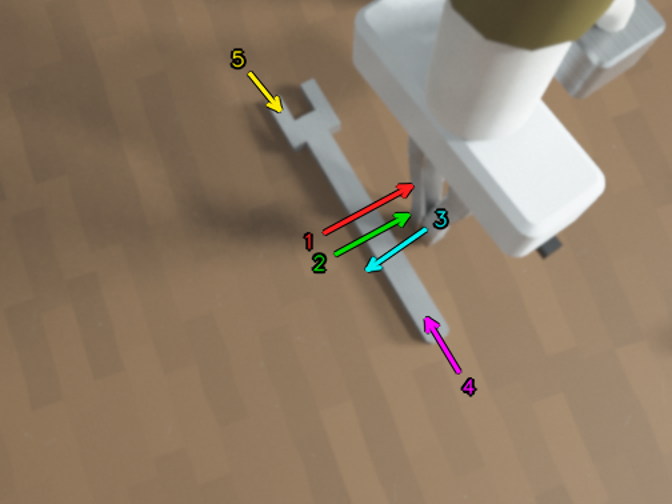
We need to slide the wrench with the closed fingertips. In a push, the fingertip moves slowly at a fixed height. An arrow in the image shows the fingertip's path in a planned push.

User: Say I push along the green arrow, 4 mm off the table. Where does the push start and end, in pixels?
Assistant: From [336, 254] to [407, 215]

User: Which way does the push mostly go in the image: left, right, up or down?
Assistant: right

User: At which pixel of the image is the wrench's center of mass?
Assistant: [355, 201]

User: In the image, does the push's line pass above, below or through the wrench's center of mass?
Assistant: Below it

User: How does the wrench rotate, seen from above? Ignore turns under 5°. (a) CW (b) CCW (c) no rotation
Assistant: b
